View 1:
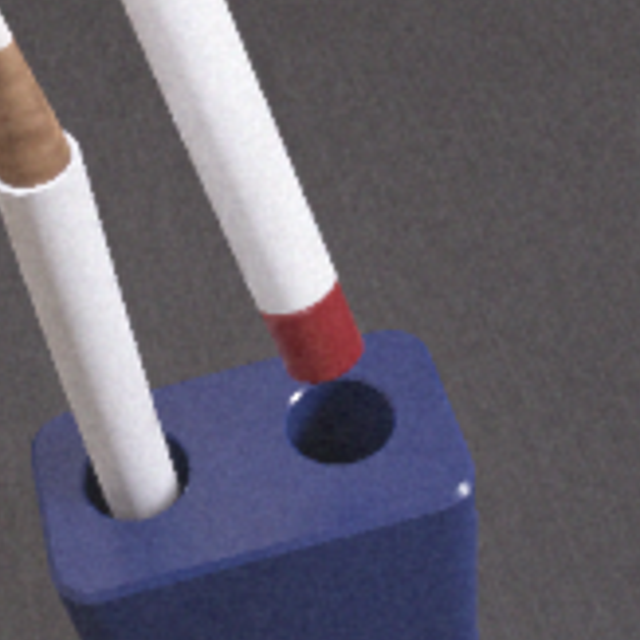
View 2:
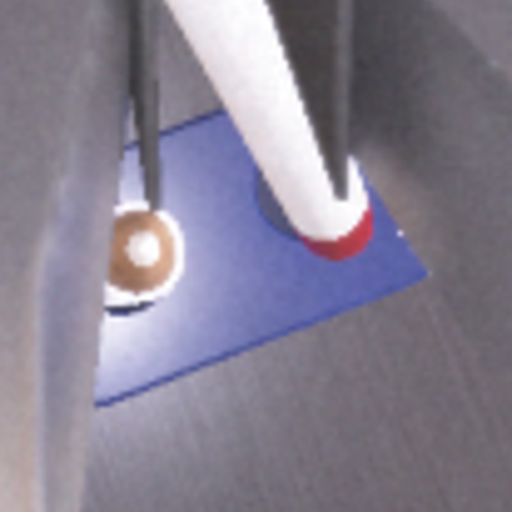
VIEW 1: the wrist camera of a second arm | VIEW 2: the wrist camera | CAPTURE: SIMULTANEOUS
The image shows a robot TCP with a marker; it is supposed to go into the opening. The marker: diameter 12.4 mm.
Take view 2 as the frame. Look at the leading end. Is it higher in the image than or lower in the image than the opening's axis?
lower

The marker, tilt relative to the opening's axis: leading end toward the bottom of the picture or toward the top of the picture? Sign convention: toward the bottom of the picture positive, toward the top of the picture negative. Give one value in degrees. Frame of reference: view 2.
13

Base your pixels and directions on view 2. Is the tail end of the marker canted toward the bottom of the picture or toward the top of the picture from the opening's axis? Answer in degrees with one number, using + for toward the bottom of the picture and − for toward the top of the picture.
-13

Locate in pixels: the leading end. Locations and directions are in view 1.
(327, 362)

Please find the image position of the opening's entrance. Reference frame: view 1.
(339, 419)

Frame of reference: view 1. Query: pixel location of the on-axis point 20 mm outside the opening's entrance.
(328, 341)

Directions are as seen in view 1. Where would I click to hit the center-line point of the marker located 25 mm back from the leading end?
(268, 226)

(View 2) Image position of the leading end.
(335, 223)

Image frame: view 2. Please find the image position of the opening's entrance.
(306, 185)

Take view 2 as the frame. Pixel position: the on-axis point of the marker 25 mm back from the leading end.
(313, 176)

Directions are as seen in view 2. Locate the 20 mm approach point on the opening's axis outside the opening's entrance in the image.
(324, 178)

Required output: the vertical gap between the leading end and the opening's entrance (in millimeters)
23.6

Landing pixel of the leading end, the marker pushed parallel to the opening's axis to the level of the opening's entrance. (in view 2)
(312, 227)

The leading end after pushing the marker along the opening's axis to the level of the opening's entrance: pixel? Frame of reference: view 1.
(340, 453)
